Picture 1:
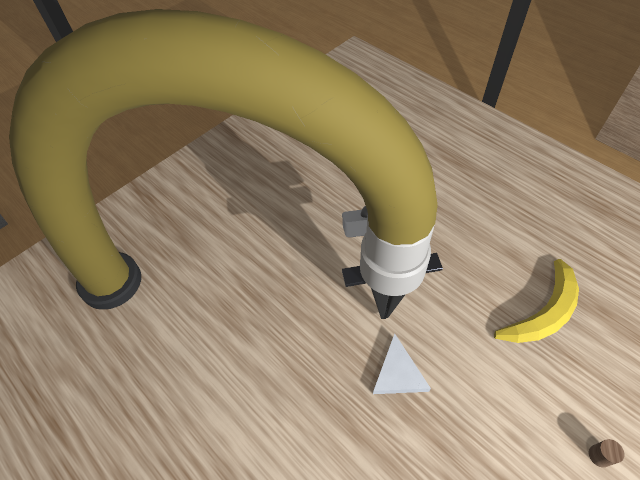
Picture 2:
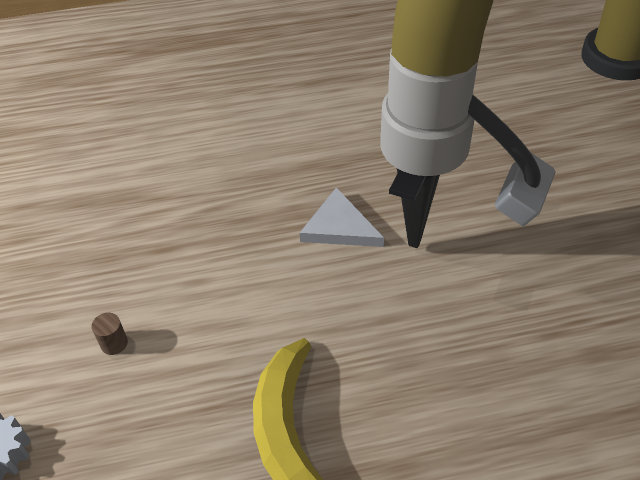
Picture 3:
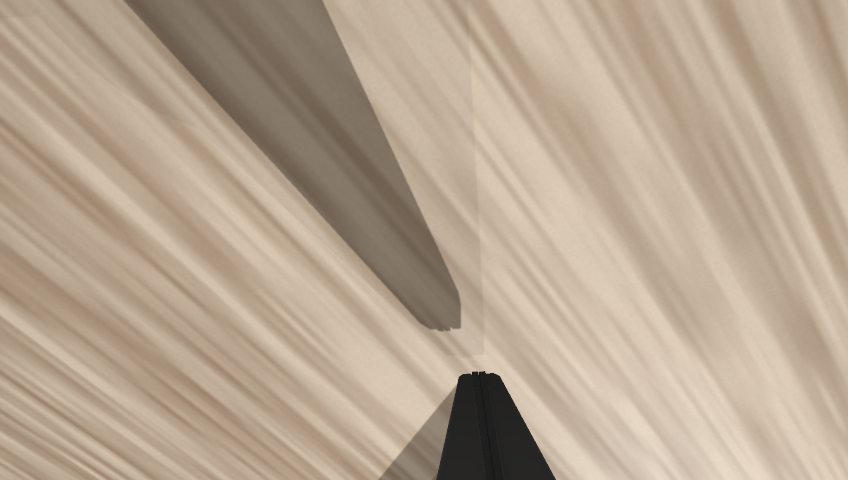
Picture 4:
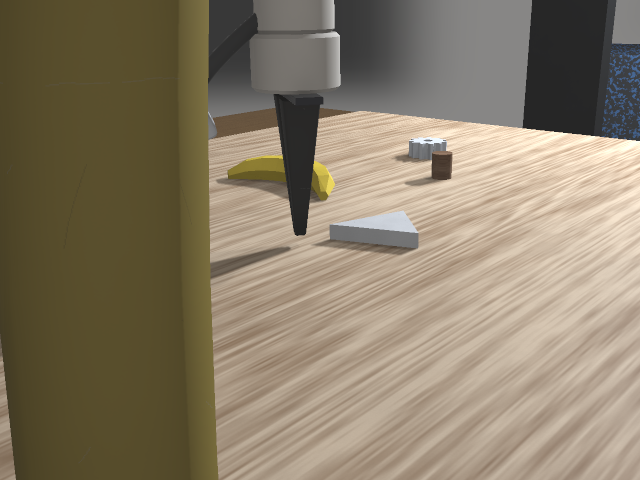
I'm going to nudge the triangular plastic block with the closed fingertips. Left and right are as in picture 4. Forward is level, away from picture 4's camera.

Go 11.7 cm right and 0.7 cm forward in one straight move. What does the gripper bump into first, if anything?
The triangular plastic block
